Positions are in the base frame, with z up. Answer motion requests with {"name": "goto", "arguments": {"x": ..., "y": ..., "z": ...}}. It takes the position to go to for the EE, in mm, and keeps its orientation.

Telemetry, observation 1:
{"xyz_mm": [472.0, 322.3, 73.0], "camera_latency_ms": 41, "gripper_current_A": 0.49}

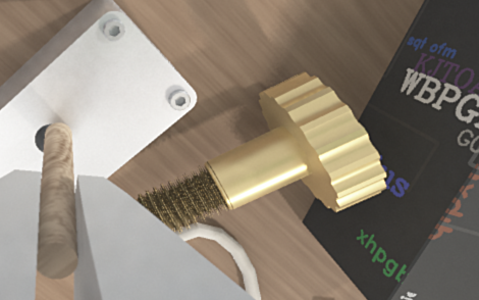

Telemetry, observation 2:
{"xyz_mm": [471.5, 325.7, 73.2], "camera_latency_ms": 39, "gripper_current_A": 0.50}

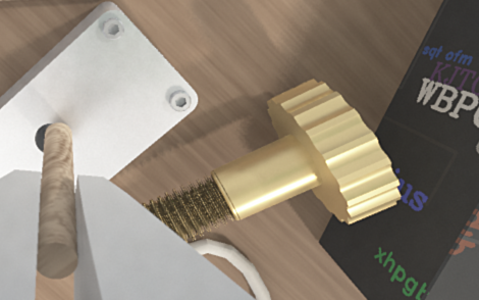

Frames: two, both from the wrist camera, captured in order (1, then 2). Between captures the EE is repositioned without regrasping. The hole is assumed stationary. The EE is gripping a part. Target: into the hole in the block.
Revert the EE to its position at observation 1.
{"name": "goto", "arguments": {"x": 472.0, "y": 322.3, "z": 73.0}}
